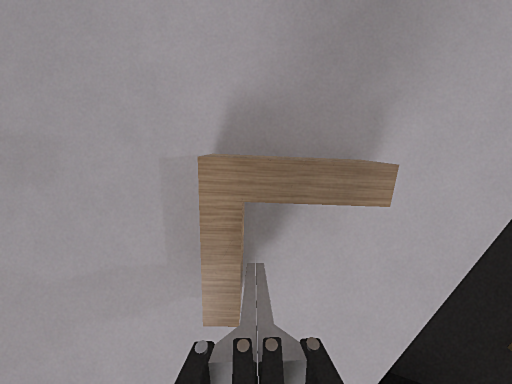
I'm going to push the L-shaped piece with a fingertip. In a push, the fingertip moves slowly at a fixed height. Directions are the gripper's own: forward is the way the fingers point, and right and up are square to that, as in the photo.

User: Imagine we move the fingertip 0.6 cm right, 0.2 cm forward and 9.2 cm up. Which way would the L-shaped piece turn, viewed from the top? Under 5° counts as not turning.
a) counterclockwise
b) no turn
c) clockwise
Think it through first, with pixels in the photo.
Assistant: The push goes from [255, 275] to [264, 123].
In the photo, it goes mostly up.
The center of mass is at [260, 212].
The push's line passes through the center of mass.
Pushing up, through the center of mass, slides it with almost no turn.
Answer: b

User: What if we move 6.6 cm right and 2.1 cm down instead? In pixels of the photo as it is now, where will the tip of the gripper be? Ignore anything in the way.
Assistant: [354, 299]

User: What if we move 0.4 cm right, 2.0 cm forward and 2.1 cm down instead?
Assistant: [261, 280]
